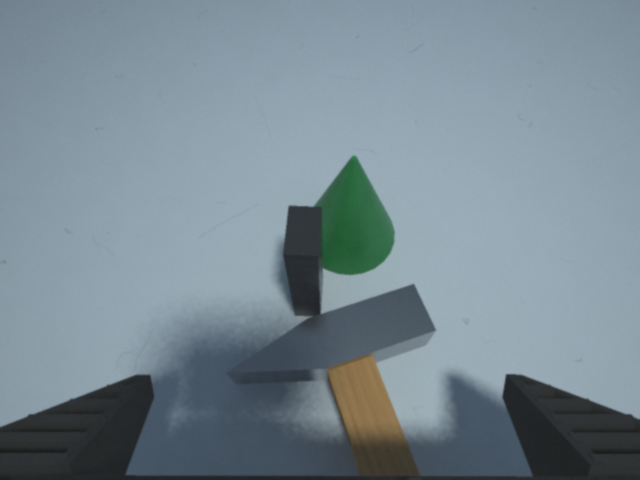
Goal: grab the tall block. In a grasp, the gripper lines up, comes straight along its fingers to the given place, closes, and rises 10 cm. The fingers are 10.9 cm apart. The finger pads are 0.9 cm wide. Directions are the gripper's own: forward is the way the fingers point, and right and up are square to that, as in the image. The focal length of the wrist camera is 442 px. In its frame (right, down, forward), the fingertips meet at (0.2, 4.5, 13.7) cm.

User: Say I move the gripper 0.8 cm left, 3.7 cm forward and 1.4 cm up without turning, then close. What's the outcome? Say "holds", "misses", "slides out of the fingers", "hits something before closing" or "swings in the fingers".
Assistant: misses
